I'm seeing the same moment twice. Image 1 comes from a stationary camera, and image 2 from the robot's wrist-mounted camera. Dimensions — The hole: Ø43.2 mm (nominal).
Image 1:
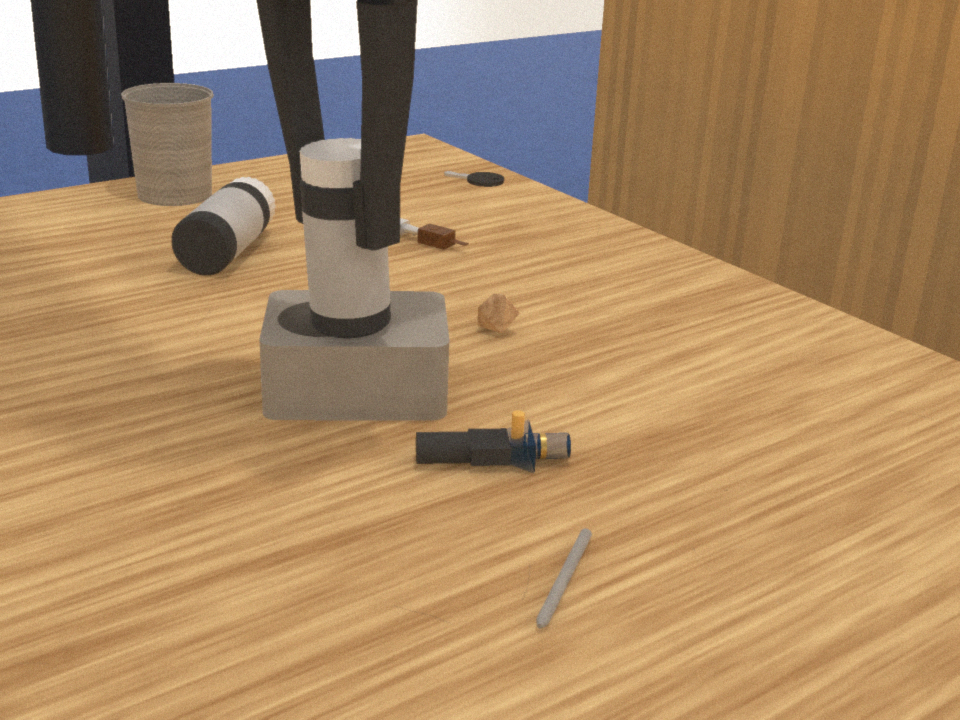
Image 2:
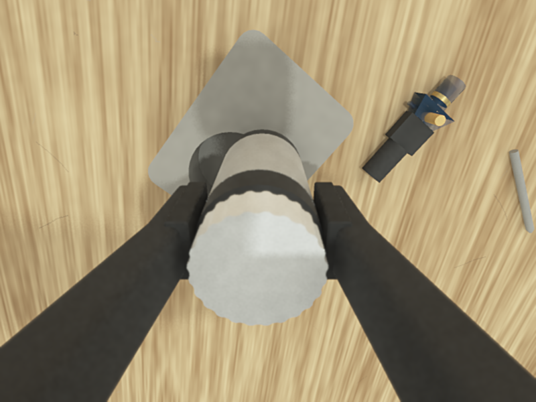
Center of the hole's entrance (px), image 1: (323, 318)
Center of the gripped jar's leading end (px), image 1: (351, 323)
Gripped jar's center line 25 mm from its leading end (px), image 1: (348, 274)
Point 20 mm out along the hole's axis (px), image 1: (322, 279)
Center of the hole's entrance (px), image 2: (231, 175)
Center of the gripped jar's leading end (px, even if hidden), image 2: (262, 166)
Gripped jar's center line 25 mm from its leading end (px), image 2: (261, 185)
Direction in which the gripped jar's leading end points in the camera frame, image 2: [0.00, -0.42, 0.91]
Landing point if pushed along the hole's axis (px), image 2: (262, 165)
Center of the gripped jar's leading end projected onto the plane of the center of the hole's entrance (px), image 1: (351, 326)
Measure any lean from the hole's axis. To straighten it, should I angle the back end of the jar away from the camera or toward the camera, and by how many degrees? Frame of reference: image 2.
Toward the camera, 3 degrees
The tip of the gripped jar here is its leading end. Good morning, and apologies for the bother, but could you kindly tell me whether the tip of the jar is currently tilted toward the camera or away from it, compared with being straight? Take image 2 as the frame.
Toward
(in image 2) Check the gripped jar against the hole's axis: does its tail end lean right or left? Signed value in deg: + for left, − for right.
+1
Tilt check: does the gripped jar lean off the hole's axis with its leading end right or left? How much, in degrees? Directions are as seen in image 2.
1 degree right
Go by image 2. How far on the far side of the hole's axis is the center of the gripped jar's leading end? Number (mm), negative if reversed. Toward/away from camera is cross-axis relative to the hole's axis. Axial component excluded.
-6.9
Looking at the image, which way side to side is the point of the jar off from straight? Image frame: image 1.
Right
